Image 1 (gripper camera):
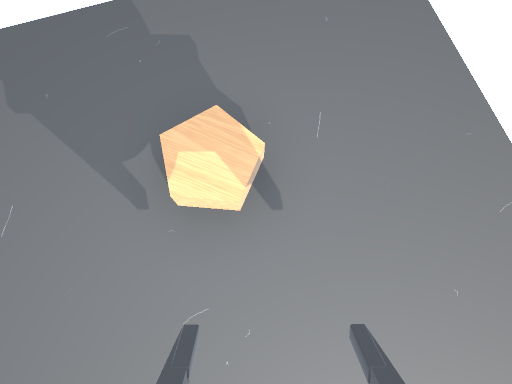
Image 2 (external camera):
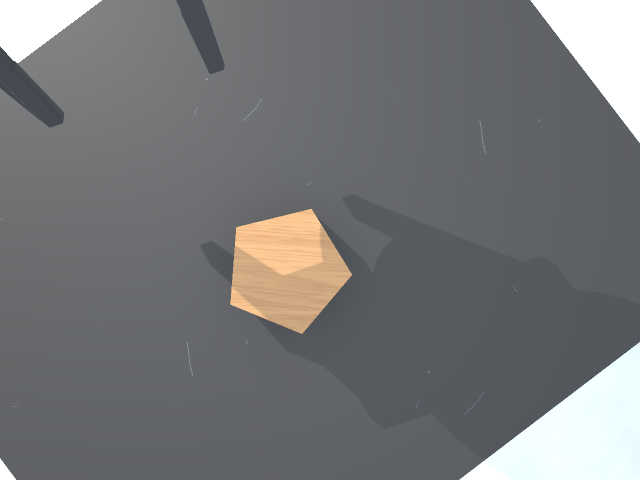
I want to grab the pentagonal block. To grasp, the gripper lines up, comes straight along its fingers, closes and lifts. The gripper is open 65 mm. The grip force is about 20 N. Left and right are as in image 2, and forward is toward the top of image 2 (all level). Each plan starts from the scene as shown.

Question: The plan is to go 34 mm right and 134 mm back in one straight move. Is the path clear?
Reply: Yes

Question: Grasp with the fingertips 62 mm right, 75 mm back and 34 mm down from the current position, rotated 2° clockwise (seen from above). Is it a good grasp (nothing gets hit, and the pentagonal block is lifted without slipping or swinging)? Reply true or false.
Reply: true

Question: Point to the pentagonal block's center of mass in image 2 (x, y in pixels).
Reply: (288, 268)

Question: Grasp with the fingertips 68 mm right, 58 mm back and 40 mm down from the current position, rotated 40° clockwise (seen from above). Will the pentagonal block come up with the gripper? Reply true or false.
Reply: false

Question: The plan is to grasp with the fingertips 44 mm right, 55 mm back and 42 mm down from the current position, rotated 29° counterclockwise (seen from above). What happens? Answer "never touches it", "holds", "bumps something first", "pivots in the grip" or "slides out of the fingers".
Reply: slides out of the fingers

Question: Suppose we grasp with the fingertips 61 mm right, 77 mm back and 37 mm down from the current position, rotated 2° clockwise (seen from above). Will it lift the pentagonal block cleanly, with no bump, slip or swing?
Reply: Yes.

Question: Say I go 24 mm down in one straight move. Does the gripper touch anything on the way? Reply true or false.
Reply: false

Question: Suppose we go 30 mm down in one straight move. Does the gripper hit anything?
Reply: No
